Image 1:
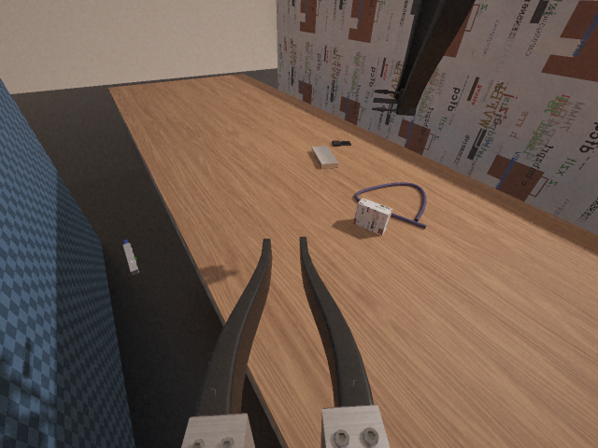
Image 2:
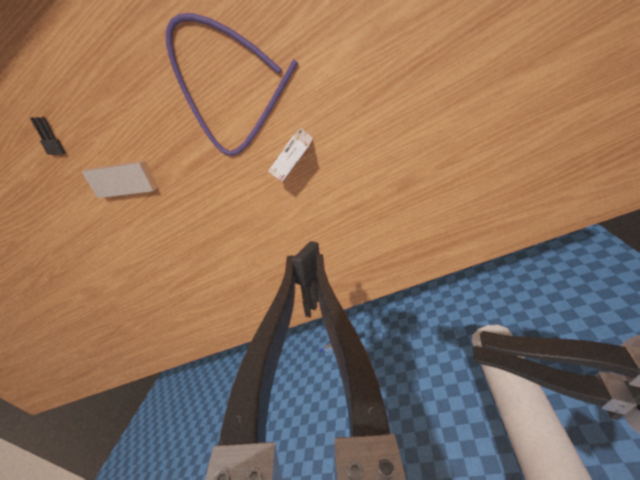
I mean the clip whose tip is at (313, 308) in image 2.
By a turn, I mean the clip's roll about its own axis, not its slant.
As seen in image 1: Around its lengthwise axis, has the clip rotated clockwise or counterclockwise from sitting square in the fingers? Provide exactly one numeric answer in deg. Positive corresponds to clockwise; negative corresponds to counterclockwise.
-29
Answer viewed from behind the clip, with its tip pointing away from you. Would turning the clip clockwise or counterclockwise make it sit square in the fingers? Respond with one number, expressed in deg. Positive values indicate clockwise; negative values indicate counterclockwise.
-29
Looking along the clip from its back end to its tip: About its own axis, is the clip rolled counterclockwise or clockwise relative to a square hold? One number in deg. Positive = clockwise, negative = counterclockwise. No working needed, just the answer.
29
